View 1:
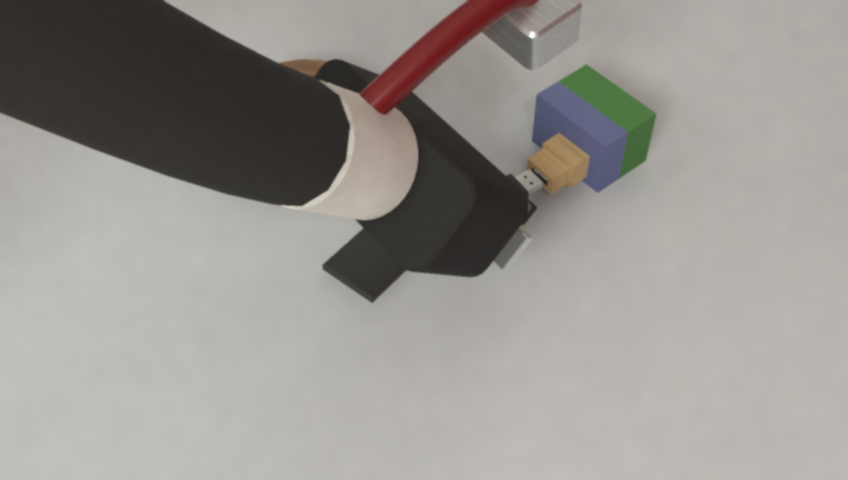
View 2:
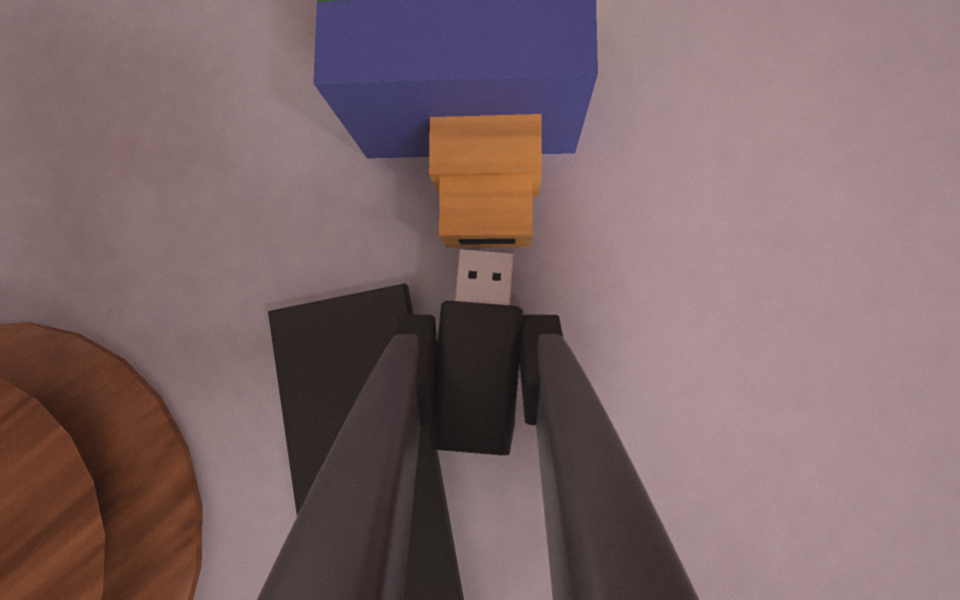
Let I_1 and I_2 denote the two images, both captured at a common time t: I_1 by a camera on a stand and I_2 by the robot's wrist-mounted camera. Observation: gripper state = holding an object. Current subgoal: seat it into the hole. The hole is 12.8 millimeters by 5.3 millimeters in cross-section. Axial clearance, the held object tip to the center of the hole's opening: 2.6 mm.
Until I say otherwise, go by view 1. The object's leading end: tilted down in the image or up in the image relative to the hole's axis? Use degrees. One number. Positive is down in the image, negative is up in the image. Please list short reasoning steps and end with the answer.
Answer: Leading end at (535, 178)
10 mm back along its center line: (521, 185)
If it were straight, that would be at (522, 187)
The difference has a component of 1.4 px up in the image
At about 1.83 px/mm, that's 1.4 / 1.83 = 0.8 mm
Its tail end leans asin(0.8 / 10) = 5° that way, so its leading end points down in the image
Answer: +5
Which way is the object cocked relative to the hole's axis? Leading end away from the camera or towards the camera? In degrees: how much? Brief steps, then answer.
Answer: Leading end at (535, 178)
10 mm back along its center line: (521, 185)
If it were straight, that would be at (522, 187)
The difference has a component of 0.2 px away from the camera
At about 0.91 px/mm, that's 0.2 / 0.91 = 0.2 mm
Its tail end leans asin(0.2 / 10) = 1° that way, so its leading end points towards the camera
Answer: towards, 1 deg
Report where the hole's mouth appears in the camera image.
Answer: (539, 176)
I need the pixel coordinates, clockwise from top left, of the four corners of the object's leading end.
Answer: (529, 168), (543, 182), (542, 188), (528, 174)
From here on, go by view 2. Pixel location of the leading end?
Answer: (486, 252)
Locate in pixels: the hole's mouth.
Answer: (487, 241)
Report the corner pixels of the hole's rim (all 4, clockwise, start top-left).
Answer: (457, 239), (515, 238), (515, 243), (460, 244)
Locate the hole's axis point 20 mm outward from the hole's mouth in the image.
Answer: (486, 330)
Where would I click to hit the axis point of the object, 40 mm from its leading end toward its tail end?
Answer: (471, 434)
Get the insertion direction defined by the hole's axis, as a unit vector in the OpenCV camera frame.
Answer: [0.00, -0.99, 0.12]
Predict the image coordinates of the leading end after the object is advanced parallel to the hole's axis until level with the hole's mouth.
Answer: (486, 241)
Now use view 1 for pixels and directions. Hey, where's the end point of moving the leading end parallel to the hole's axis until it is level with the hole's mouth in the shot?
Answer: (539, 176)
